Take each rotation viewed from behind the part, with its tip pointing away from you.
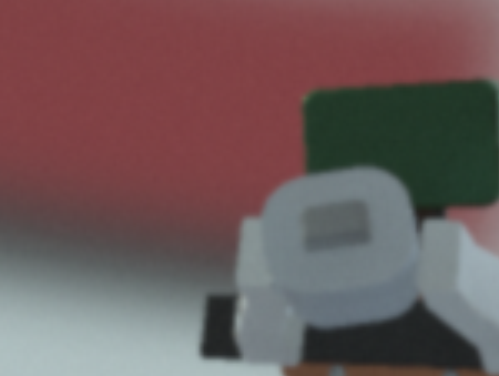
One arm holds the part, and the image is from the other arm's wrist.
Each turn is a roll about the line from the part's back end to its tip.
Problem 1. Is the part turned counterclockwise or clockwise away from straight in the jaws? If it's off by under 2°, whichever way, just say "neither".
Clockwise
